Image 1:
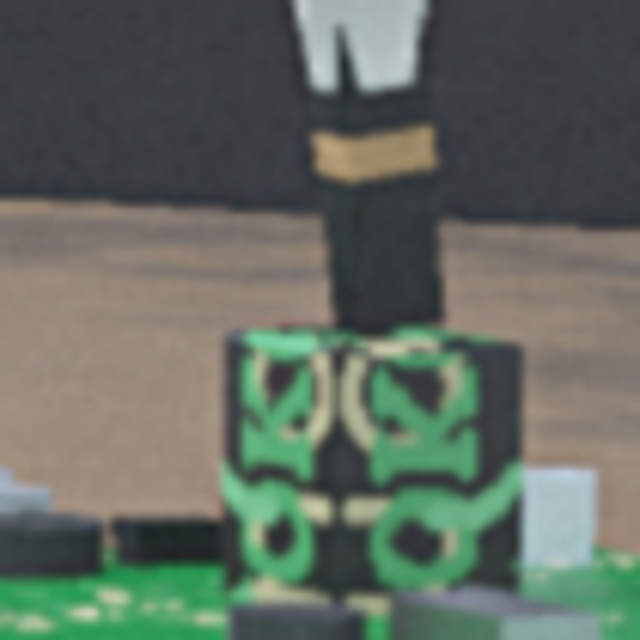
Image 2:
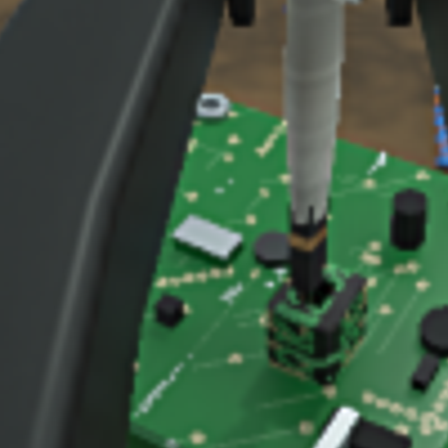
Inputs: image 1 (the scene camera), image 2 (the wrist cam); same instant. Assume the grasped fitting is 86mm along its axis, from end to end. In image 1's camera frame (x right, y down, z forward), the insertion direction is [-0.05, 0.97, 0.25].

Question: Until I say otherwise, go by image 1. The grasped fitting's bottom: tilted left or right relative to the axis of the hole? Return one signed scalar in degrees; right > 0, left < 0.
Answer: 5

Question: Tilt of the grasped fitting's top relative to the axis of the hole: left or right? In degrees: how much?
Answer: Left, 5°

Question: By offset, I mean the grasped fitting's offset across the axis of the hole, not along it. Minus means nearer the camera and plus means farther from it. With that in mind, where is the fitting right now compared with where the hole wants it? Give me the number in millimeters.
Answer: -1.5 mm

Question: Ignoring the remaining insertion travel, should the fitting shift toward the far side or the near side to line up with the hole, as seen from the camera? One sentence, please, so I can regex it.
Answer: It should shift toward the far side.

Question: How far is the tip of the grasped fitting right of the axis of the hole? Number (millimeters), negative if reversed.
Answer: 0.7

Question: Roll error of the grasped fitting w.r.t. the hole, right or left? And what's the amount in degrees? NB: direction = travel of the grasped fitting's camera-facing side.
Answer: Can't tell exactly from this view: somewhere between 16° left and 13° right. A closer look or another angle would help.

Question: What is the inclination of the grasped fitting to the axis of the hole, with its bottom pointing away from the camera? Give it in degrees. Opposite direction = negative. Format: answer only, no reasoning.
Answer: 7

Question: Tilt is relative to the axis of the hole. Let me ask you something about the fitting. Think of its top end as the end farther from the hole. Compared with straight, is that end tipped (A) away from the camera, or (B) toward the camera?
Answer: B

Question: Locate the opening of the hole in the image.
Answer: (374, 335)

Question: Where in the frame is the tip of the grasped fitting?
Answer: (390, 327)

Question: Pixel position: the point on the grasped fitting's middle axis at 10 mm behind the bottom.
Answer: (371, 107)

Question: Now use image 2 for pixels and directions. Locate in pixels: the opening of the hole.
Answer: (317, 291)

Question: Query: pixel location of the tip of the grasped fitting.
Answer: (307, 283)

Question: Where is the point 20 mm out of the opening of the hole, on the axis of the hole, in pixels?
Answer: (318, 178)

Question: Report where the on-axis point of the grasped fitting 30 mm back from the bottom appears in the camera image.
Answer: (313, 81)

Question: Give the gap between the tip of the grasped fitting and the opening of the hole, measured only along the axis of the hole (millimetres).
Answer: 0.5 mm

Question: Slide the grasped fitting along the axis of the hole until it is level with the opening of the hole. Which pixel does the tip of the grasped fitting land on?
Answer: (307, 285)

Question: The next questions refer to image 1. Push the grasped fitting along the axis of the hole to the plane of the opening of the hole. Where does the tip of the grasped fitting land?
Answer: (390, 338)
